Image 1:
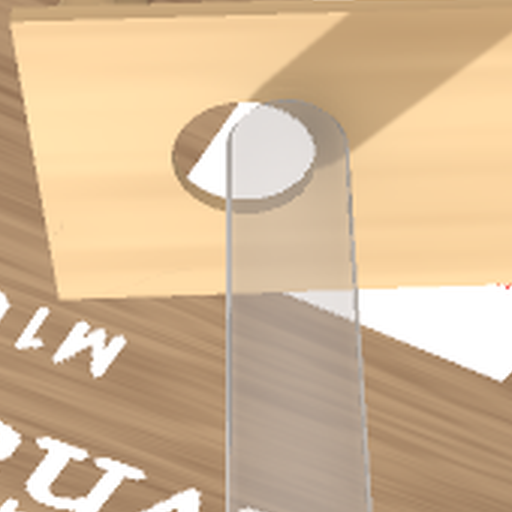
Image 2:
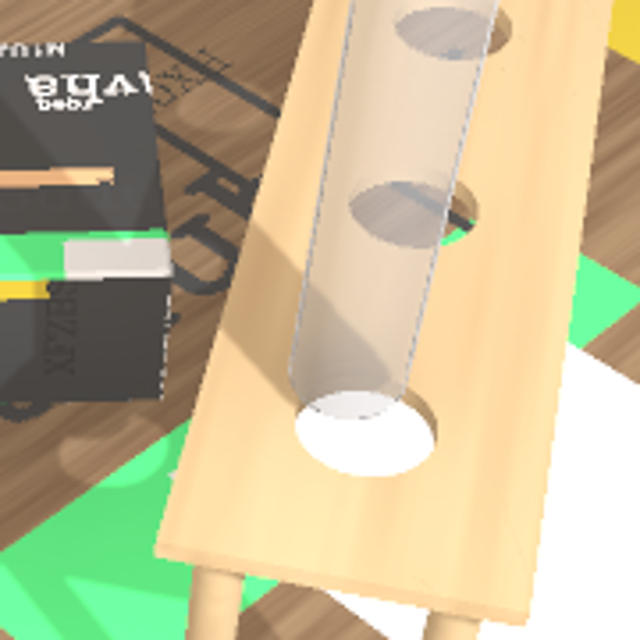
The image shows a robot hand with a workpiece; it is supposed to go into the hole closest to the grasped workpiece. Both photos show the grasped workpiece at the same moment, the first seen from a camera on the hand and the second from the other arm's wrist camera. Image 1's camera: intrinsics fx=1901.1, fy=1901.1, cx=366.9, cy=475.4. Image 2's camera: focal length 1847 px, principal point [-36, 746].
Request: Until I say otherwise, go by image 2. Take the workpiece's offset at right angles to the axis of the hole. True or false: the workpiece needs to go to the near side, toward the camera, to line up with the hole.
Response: True

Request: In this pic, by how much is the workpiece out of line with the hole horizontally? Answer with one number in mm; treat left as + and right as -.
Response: +2.6 mm

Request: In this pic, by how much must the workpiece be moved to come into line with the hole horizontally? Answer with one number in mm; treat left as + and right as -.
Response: -2.6 mm
